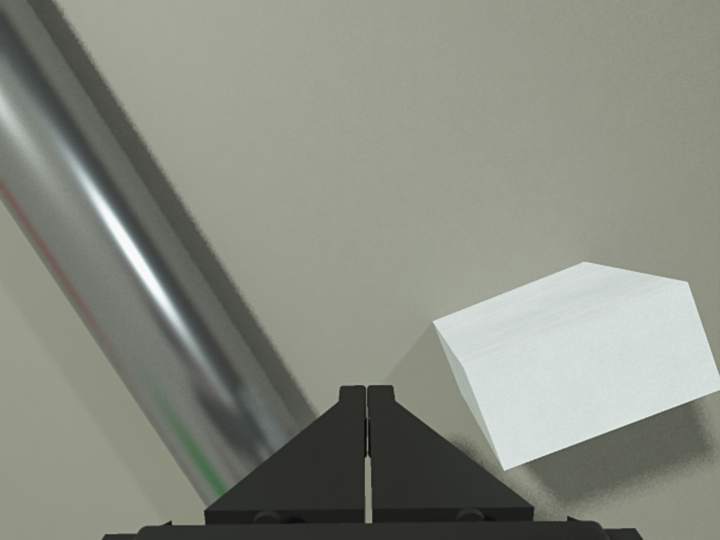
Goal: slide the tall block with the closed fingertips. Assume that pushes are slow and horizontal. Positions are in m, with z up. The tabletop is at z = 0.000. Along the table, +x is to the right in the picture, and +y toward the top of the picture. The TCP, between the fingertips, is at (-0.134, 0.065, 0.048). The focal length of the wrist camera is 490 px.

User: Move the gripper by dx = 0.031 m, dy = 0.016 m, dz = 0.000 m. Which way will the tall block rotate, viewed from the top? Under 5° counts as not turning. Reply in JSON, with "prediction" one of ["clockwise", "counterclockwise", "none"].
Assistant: {"prediction": "clockwise"}
